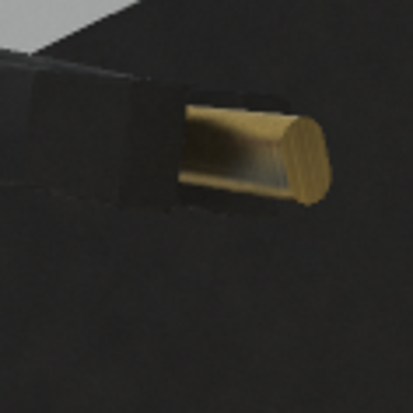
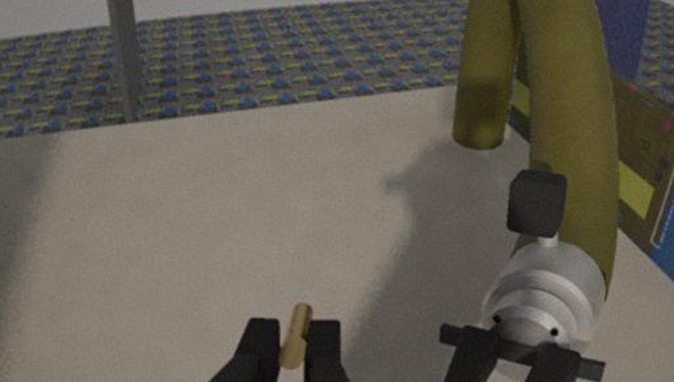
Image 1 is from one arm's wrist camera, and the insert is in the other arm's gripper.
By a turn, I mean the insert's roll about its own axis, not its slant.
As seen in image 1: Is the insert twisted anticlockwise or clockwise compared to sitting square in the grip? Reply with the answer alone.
anticlockwise
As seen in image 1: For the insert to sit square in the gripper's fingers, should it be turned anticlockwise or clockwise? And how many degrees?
23° clockwise
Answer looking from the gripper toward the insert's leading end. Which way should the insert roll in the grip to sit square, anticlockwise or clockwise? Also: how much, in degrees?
23° anticlockwise
